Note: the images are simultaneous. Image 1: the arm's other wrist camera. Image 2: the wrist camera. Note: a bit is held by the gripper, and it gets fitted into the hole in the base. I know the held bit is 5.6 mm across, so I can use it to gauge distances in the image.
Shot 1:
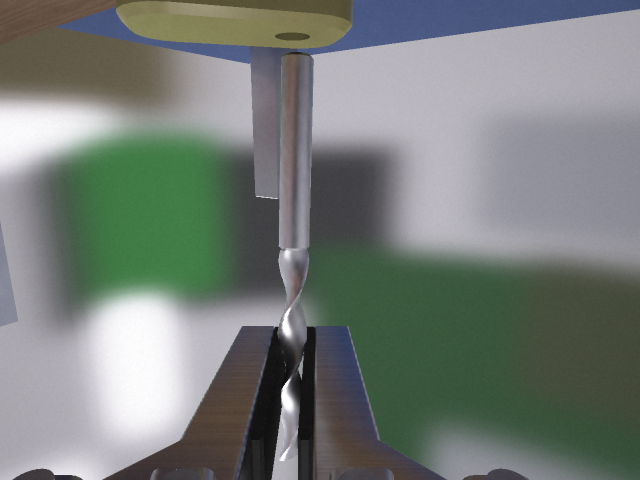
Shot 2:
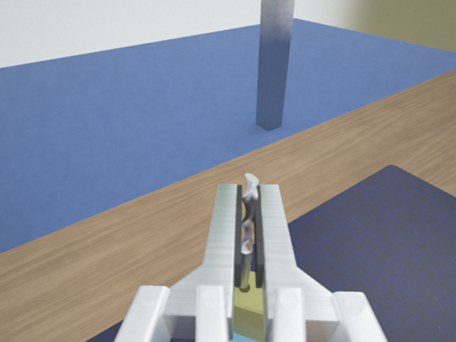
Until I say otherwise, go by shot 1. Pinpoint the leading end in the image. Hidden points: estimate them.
(297, 55)

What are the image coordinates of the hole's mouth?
(292, 36)

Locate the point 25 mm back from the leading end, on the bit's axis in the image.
(294, 201)

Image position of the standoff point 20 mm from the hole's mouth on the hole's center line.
(294, 157)

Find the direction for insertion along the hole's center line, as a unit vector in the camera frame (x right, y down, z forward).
[0.00, -0.97, -0.24]

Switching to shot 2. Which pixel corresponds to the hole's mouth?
(244, 287)

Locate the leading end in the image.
(242, 283)

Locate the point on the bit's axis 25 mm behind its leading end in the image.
(245, 257)

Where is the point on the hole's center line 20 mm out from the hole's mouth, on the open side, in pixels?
(245, 264)

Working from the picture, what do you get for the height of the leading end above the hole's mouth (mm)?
2.9

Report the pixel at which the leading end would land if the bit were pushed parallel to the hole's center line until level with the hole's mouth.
(242, 286)

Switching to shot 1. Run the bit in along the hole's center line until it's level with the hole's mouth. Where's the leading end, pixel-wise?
(297, 37)

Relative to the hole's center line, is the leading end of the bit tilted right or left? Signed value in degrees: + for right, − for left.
+1.9

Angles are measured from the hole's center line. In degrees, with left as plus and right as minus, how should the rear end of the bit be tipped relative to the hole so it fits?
-1.9°

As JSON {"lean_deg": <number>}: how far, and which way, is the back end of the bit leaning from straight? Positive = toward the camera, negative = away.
{"lean_deg": 5.1}

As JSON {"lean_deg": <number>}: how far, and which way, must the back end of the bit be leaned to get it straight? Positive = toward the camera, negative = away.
{"lean_deg": -5.1}

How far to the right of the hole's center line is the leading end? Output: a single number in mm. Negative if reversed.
+0.8

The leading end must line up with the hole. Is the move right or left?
Left
